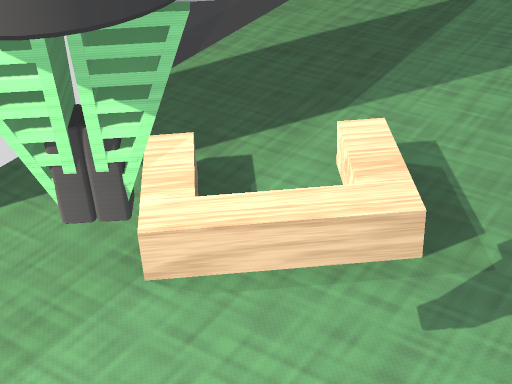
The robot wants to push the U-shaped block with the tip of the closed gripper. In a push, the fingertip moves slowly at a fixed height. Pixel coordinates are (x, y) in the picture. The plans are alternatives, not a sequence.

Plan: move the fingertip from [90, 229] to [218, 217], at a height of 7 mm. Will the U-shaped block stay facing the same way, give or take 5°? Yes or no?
Yes

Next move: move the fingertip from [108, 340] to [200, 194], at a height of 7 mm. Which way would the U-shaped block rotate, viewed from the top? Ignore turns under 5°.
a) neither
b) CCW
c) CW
c

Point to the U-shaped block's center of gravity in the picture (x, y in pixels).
[276, 203]
